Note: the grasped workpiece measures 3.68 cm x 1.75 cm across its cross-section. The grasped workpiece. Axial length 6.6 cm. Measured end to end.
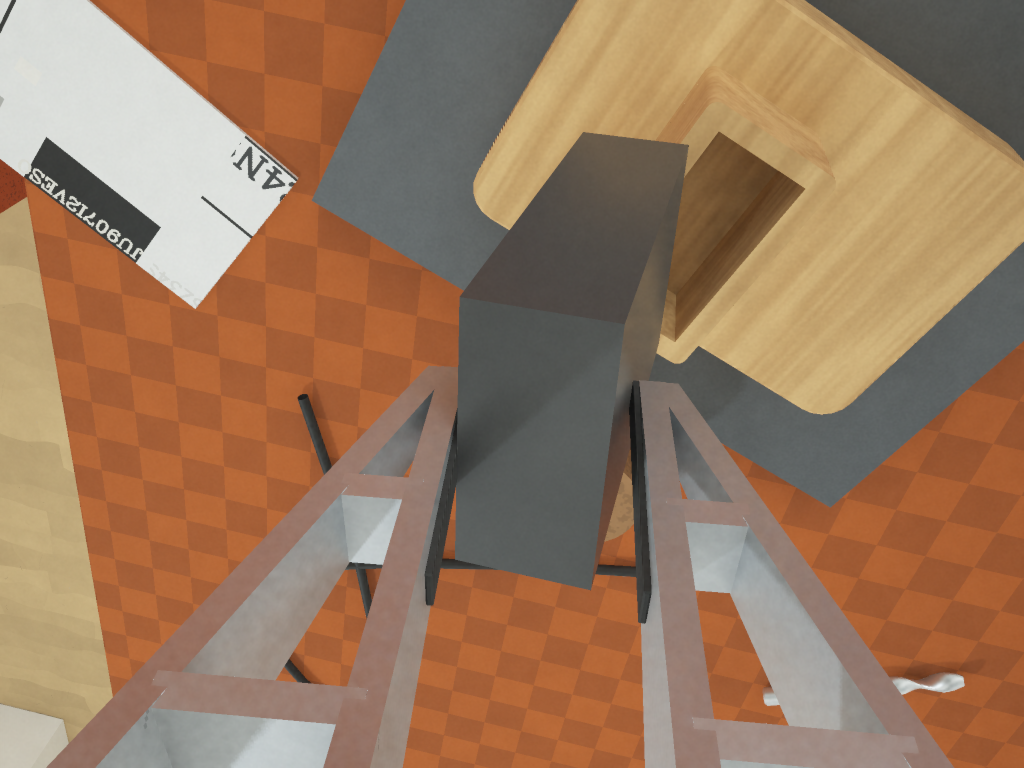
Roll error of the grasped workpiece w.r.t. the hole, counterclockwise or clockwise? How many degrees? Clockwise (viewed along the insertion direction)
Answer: 28.0 degrees counterclockwise

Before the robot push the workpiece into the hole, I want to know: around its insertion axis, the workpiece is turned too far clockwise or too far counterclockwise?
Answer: Too far counterclockwise

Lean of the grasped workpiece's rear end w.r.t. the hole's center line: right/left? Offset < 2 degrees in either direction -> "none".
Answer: left

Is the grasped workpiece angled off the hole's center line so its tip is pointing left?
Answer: no

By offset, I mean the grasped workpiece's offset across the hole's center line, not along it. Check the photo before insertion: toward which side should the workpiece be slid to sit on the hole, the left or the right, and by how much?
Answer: The right, 13 mm

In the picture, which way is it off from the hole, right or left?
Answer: left

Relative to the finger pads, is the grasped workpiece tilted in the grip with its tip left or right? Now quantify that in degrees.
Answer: 10.9 degrees right

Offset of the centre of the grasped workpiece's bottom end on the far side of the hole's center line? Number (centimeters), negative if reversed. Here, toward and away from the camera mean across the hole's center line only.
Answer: -0.3

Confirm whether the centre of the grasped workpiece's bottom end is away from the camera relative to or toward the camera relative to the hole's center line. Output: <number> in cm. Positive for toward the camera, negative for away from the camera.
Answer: 0.3

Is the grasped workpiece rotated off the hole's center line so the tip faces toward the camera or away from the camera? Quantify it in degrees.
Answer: 3.2 degrees away

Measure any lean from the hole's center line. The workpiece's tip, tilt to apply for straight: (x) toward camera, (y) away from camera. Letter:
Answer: x

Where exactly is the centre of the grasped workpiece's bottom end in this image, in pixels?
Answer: [622, 243]

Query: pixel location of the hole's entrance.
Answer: [695, 244]

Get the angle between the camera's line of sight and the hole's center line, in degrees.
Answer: 24.8

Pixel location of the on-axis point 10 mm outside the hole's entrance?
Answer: [695, 269]

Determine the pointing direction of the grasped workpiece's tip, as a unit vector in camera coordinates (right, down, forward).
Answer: [0.26, -0.50, 0.83]

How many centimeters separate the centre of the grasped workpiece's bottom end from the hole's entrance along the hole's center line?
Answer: 0.6 cm

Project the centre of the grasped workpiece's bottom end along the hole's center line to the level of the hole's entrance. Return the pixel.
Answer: [624, 228]
